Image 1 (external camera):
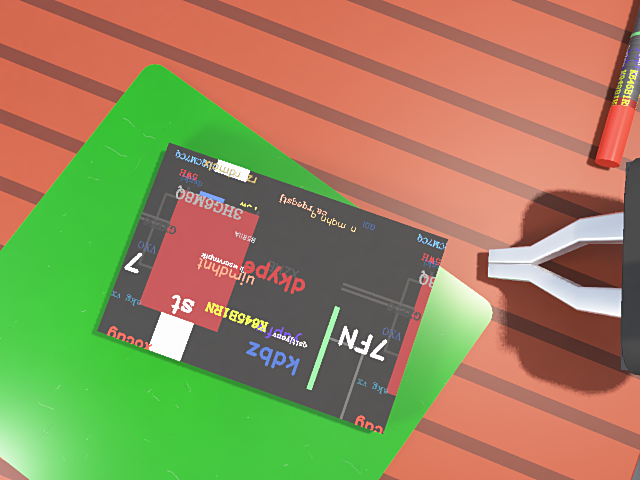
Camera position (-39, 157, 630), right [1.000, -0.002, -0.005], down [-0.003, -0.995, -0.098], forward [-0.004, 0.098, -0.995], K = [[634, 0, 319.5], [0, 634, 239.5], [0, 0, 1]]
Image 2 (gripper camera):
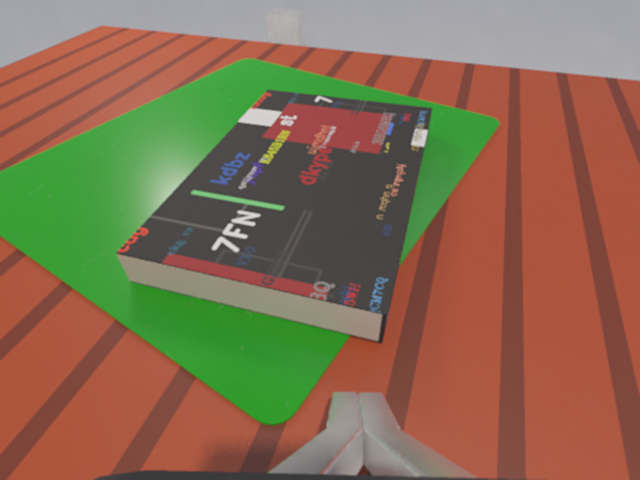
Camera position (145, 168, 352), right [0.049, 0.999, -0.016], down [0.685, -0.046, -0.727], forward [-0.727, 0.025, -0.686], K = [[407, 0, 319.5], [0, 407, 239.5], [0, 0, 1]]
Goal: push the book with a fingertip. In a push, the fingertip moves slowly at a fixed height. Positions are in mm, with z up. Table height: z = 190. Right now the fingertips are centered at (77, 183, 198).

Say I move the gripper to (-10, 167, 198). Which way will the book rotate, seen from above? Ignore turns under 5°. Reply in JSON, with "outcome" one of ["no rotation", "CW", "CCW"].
{"outcome": "no rotation"}

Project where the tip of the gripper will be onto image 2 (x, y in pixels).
(308, 249)
